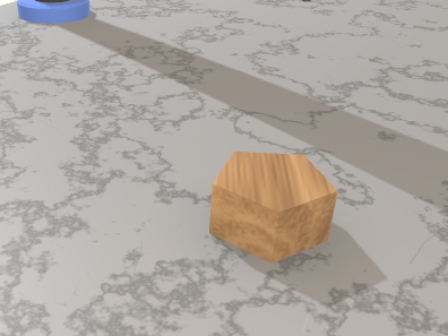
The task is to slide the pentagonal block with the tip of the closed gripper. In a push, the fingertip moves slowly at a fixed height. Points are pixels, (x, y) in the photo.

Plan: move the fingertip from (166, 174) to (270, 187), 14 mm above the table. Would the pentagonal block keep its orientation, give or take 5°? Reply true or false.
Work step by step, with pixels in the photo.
In the photo, it goes mostly right.
The center of mass is at (269, 201).
The push's line passes above the center of mass.
Pushing right, above the center of mass, turns it clockwise.
Answer: false
